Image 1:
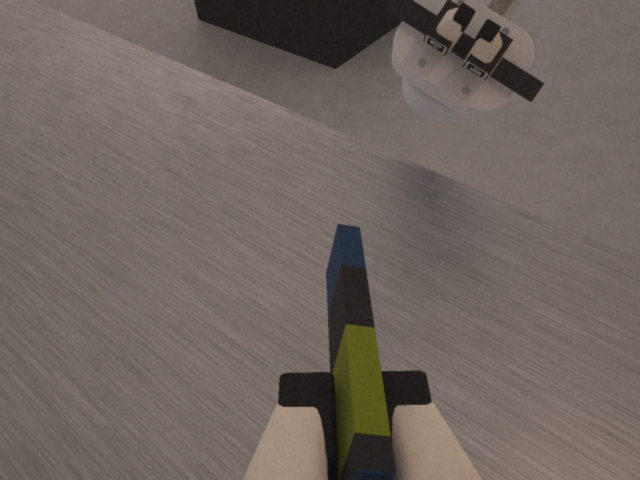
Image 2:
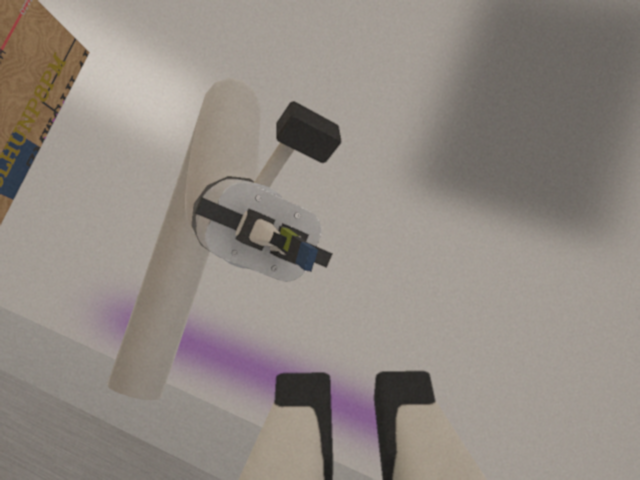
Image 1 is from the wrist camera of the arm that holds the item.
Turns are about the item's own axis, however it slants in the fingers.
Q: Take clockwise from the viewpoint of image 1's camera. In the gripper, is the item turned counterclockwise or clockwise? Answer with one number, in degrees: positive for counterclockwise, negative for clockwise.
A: -11
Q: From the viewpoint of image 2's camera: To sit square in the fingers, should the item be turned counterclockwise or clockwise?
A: Clockwise
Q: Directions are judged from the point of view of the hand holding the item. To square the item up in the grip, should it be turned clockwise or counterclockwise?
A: Counterclockwise
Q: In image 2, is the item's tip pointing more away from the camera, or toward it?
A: Toward
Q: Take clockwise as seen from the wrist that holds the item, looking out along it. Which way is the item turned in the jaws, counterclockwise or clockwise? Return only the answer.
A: Clockwise
